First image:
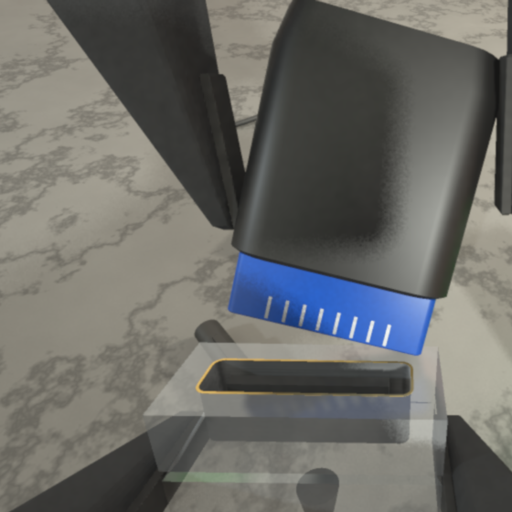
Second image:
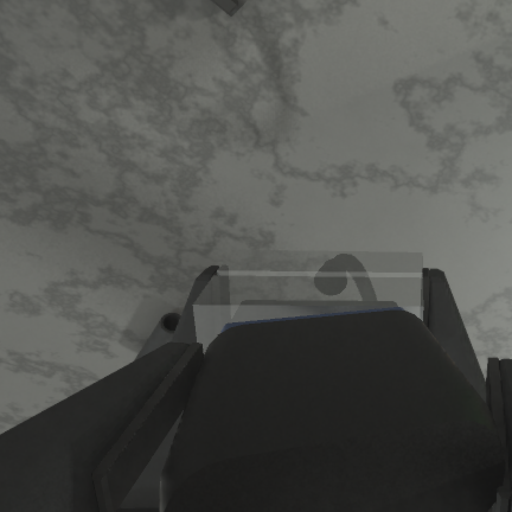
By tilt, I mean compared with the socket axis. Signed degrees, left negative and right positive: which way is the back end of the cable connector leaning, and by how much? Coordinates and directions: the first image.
+16°

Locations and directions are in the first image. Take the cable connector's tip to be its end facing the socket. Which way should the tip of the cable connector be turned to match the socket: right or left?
Right

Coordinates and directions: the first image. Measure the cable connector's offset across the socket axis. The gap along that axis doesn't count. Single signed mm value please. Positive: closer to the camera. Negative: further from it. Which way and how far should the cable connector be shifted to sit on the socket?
5.5

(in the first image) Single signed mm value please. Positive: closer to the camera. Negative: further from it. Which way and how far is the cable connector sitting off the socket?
-5.5

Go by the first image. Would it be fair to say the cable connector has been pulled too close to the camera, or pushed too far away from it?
pushed

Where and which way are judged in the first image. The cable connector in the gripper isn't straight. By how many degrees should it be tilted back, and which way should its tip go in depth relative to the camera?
12°, tip away from the camera

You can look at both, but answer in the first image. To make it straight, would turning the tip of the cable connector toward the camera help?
No

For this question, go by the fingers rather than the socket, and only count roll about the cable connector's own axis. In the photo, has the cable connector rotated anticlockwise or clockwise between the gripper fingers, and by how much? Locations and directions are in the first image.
It has rotated 3° anticlockwise between the fingers.

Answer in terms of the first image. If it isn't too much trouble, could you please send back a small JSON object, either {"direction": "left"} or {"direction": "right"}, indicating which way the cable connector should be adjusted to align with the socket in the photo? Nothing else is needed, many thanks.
{"direction": "left"}

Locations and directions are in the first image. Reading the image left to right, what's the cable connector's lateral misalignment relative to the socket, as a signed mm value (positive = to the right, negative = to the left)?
+3.5 mm
